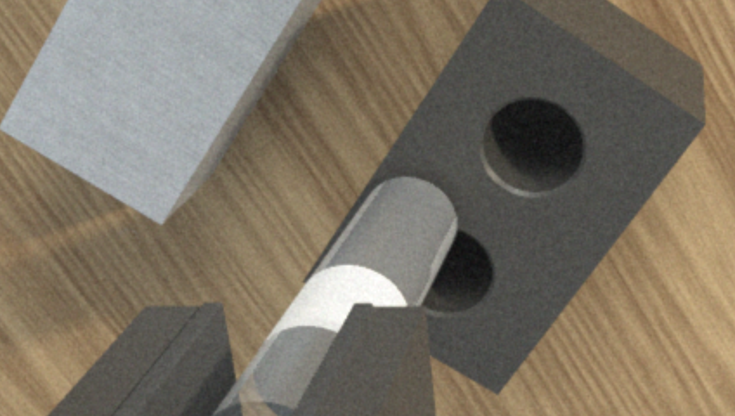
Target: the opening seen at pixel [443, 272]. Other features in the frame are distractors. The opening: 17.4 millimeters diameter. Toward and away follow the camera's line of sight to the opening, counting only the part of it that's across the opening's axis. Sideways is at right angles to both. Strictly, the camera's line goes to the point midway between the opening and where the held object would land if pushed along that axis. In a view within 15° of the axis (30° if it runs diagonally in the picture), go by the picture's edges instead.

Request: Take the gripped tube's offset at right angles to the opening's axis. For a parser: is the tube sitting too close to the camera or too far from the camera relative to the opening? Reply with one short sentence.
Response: It is too close to the camera.

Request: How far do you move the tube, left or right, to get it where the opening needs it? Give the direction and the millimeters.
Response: 9.3 mm right

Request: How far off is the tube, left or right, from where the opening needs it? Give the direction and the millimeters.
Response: 9.3 mm left

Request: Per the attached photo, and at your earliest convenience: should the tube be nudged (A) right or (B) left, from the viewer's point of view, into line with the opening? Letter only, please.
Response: A
